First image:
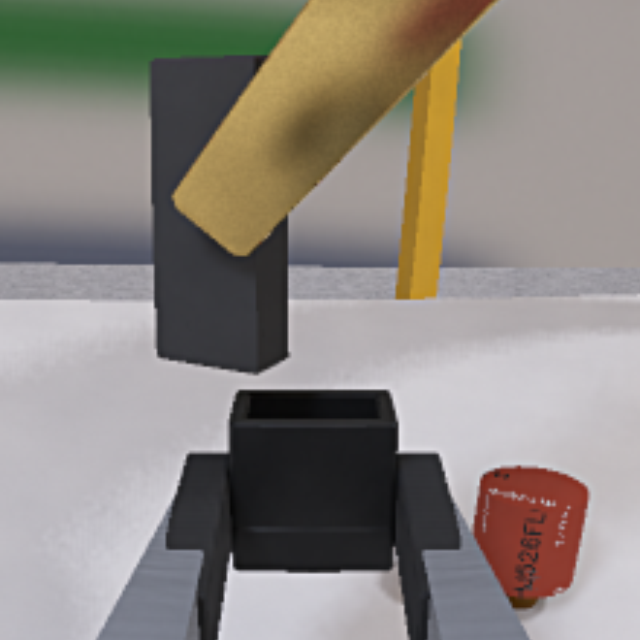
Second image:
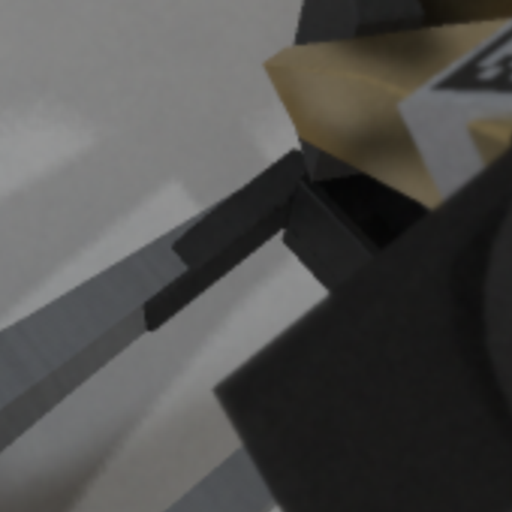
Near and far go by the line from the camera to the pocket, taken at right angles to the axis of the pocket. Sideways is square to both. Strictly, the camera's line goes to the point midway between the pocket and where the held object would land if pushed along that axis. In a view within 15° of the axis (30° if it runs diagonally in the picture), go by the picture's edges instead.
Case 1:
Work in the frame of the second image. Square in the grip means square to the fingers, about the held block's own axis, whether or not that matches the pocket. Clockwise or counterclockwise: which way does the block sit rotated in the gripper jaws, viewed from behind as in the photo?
Clockwise
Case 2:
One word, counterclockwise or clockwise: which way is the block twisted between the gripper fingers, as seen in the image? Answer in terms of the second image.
clockwise
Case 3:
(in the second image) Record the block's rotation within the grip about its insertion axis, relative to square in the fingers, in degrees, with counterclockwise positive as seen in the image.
-27°
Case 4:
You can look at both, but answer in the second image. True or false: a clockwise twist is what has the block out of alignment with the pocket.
True
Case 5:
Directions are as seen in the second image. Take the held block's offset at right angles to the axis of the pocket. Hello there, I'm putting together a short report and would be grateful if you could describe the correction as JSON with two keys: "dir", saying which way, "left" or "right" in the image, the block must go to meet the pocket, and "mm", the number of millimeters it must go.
{"dir": "right", "mm": 12.5}
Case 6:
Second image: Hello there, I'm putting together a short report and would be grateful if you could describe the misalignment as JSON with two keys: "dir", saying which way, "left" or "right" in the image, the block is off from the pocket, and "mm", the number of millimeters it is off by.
{"dir": "left", "mm": 12.5}
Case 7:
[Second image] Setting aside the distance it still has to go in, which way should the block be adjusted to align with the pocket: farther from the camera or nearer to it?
Nearer
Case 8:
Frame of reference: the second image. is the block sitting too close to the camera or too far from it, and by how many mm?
too far from the camera, 4.2 mm
